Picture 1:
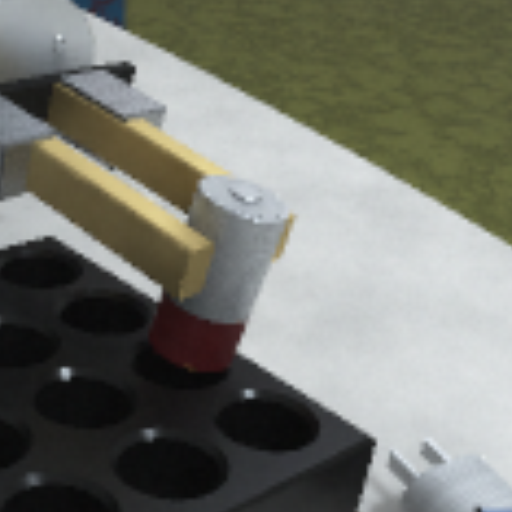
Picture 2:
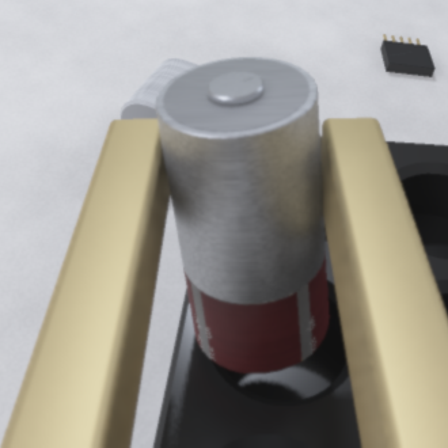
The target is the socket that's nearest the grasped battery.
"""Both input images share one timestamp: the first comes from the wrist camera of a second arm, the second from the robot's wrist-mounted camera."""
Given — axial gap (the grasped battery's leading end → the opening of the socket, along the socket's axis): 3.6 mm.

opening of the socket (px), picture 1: (178, 361)
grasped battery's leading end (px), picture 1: (190, 346)
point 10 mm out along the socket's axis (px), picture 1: (183, 331)
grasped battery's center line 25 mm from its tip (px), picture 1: (216, 274)
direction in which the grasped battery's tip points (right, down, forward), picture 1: [-0.30, 0.79, 0.54]
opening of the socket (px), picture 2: (283, 329)
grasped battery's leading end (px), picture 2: (261, 317)
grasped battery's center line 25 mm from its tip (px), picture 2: (249, 215)
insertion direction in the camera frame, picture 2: [0.00, 0.81, 0.58]
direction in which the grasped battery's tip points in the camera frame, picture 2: [0.09, 0.89, 0.45]
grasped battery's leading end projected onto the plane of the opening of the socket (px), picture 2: (261, 328)
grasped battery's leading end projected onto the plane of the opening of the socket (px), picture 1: (189, 357)
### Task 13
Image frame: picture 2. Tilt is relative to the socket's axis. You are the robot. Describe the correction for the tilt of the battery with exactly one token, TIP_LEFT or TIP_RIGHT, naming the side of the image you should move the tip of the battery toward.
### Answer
TIP_LEFT
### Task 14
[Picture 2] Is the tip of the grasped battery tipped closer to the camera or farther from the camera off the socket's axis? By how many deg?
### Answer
9° closer
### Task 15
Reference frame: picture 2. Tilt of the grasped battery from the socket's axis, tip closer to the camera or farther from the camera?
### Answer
closer
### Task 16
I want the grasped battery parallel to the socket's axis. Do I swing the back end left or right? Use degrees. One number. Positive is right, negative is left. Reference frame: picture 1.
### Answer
-10
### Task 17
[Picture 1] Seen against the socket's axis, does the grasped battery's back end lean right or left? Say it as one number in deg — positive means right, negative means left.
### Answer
10
